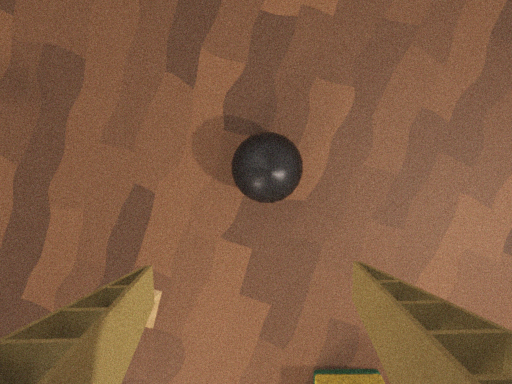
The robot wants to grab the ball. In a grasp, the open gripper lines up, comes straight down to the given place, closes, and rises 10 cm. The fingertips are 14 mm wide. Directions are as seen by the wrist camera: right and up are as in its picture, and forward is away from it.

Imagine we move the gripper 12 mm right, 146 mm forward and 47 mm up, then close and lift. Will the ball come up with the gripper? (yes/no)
yes

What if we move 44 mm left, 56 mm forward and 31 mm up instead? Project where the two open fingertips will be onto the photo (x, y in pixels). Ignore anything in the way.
(93, 193) and (235, 190)

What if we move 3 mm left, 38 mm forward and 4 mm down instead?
(168, 273) and (325, 270)
